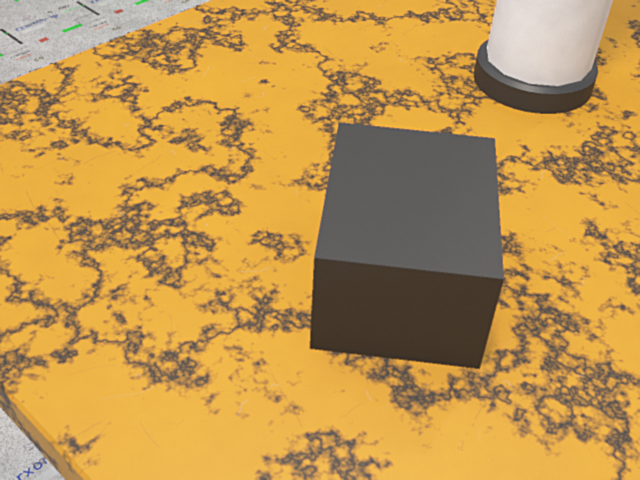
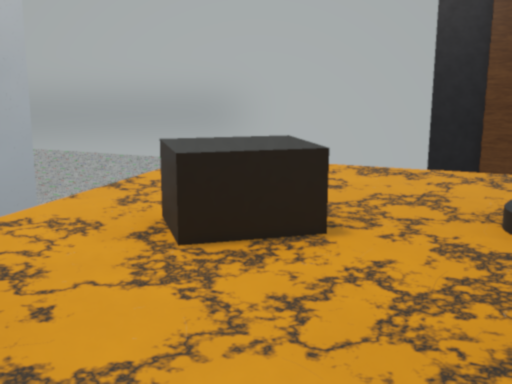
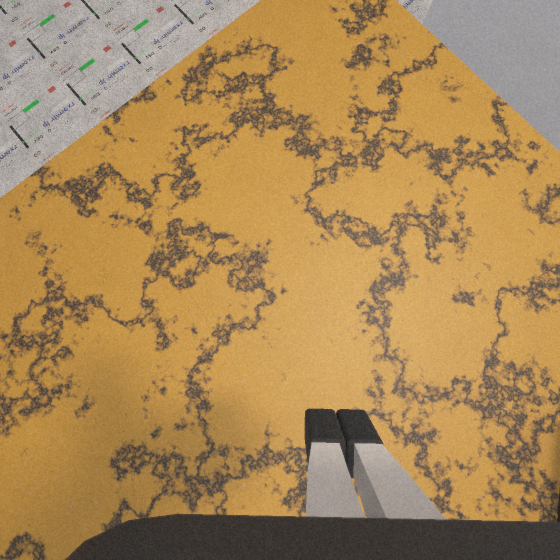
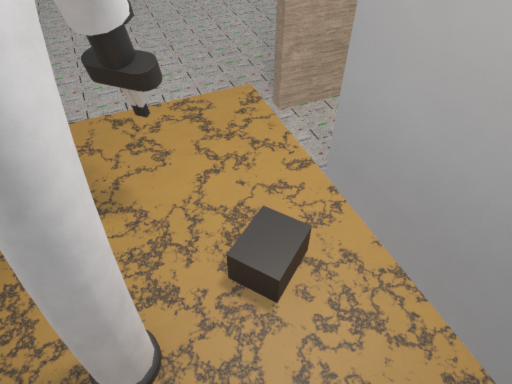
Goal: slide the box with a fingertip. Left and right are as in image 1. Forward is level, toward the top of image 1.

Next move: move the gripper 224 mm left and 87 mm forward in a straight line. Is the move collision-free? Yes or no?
Yes
